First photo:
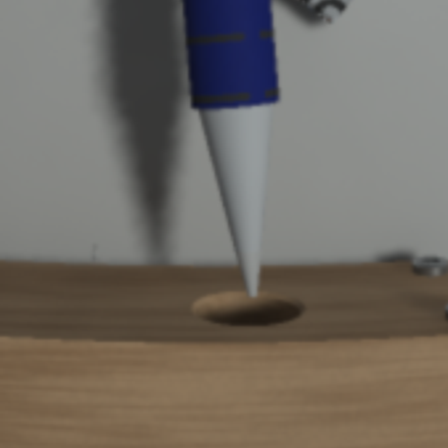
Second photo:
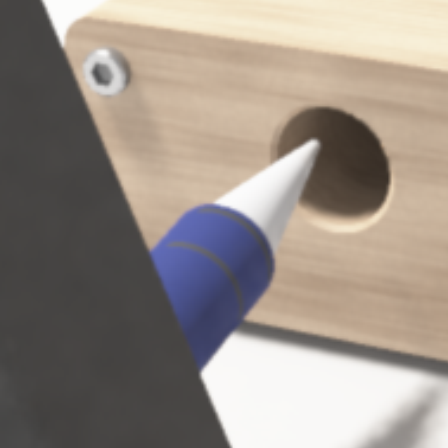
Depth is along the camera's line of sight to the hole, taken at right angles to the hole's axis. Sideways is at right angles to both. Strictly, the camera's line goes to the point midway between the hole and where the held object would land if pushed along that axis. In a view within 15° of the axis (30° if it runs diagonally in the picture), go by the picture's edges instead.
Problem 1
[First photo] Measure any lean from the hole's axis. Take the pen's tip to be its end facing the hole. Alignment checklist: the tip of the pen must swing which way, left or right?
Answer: left

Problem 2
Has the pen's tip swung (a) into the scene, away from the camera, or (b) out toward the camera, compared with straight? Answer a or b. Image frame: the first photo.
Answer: b

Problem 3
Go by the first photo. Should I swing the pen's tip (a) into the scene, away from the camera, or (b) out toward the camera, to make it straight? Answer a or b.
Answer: a

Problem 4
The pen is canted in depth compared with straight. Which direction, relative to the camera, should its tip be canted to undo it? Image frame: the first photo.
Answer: Away from the camera

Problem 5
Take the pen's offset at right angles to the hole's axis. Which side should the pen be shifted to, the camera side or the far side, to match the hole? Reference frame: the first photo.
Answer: The far side, 4 mm.

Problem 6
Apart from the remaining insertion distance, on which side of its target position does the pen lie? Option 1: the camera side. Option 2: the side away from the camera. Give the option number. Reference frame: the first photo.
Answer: 1
